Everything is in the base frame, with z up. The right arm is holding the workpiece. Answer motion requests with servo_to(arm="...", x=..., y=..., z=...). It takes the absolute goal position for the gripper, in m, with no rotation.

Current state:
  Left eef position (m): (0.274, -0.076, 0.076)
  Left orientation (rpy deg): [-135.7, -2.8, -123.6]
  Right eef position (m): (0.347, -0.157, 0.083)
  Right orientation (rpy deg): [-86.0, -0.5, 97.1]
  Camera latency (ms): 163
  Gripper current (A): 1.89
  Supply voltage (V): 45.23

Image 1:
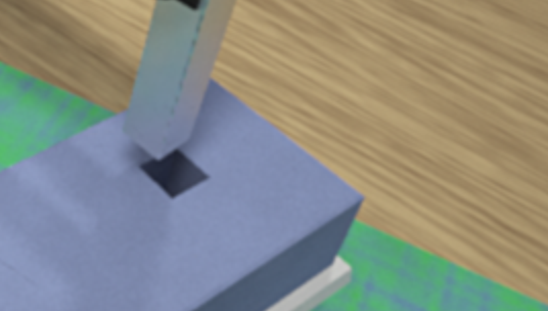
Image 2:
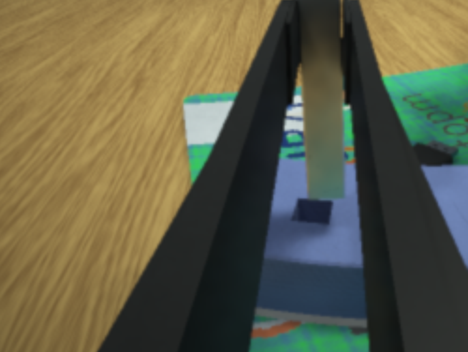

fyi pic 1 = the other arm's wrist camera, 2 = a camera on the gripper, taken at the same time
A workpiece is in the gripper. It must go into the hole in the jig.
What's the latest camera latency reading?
163 ms
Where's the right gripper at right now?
(0.347, -0.157, 0.083)
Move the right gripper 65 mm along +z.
servo_to(arm="right", x=0.347, y=-0.157, z=0.148)
